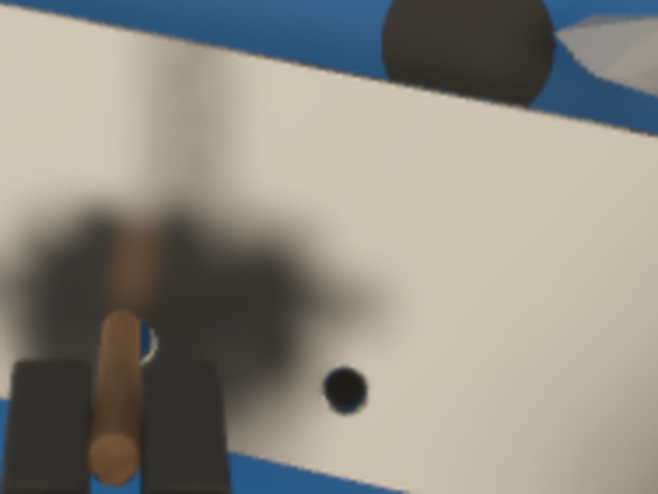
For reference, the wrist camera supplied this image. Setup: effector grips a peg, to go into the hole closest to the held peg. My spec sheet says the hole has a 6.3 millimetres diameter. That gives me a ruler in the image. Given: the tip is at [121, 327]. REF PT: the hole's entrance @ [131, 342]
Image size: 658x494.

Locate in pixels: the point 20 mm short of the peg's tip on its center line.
[118, 376]
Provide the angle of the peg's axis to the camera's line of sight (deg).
17
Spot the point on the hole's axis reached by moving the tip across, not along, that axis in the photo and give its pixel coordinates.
[130, 350]
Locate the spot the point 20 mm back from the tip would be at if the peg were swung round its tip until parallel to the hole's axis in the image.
[112, 384]
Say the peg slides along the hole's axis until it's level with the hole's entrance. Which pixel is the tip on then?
[122, 320]
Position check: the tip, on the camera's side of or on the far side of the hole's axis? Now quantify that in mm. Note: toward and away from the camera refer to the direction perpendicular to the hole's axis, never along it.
3.0 mm to the camera's side
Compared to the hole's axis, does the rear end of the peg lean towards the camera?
yes
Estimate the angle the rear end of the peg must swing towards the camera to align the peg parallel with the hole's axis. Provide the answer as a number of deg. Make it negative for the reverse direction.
-3
